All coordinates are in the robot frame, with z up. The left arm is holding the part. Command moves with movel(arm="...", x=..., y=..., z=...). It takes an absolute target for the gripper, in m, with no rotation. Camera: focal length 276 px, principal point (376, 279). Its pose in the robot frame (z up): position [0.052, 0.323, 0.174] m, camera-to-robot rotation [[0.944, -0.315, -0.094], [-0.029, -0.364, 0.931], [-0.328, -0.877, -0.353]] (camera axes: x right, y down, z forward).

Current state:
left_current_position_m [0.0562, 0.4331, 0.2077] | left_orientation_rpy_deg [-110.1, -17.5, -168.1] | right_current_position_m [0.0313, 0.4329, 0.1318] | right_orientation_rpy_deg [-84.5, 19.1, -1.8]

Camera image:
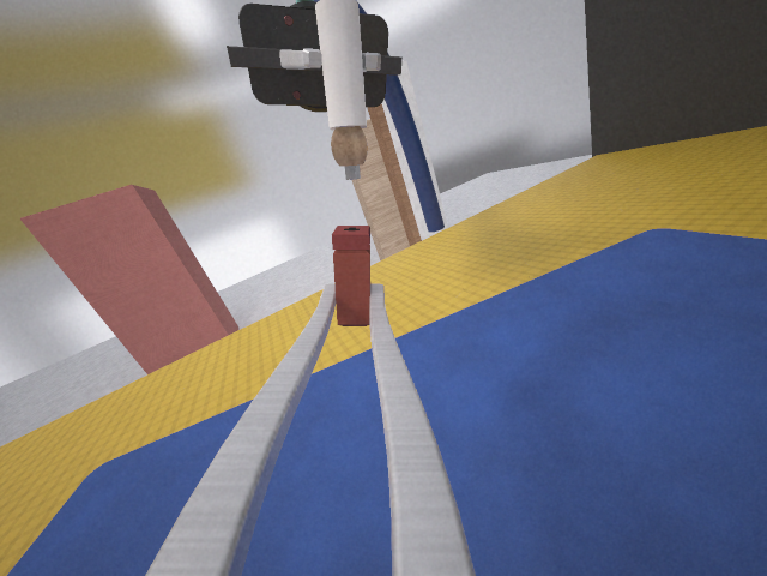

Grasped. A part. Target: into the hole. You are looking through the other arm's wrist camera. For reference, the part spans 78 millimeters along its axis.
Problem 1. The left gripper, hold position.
movel(arm="left", x=0.0562, y=0.4331, z=0.2077)
